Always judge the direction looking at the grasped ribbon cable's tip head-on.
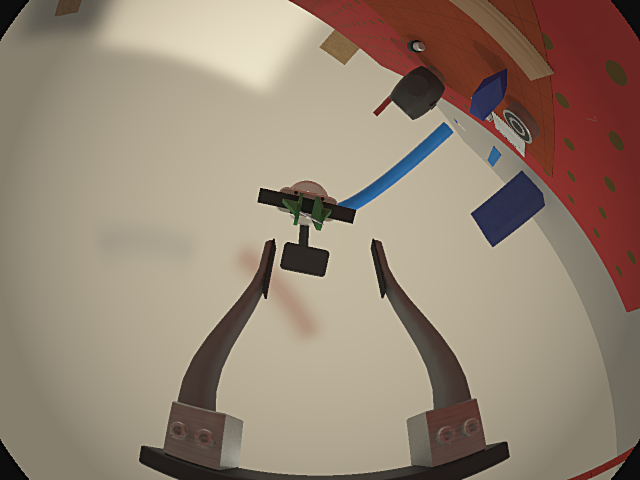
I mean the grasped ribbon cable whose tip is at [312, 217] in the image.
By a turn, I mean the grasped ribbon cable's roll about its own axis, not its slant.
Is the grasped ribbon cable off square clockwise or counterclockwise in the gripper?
clockwise
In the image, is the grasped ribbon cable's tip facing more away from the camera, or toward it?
toward
